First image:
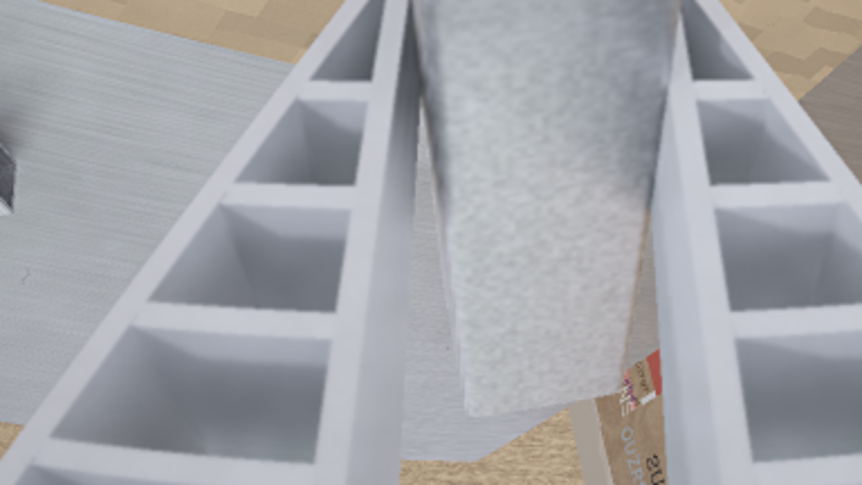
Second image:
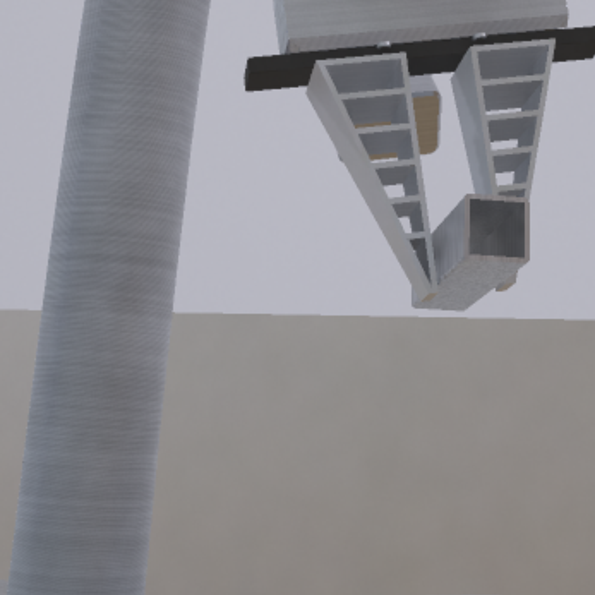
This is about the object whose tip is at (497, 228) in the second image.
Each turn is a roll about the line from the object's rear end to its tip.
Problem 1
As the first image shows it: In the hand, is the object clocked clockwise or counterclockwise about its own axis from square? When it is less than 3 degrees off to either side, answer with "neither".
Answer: counterclockwise
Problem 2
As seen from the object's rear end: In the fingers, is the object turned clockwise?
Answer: no
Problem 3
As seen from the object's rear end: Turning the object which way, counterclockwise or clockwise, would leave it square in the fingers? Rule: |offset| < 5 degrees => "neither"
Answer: clockwise
